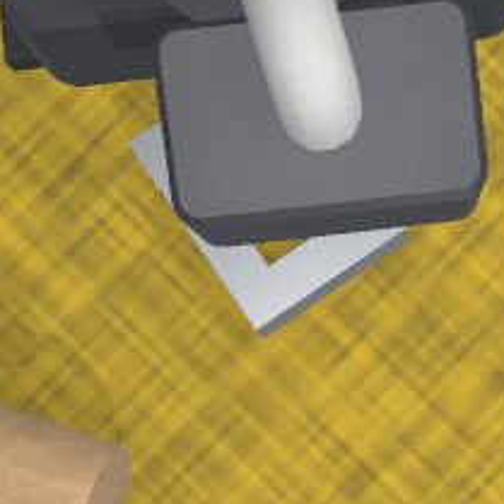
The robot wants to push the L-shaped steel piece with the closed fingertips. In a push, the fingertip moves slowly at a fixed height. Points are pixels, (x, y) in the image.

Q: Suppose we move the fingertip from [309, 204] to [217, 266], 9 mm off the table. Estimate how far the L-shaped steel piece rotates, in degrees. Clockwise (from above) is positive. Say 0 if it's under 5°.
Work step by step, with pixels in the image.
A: In the image, it goes mostly left.
The center of mass is at [261, 239].
The push's line passes through the center of mass.
Pushing left, through the center of mass, slides it with almost no turn.
Answer: 0
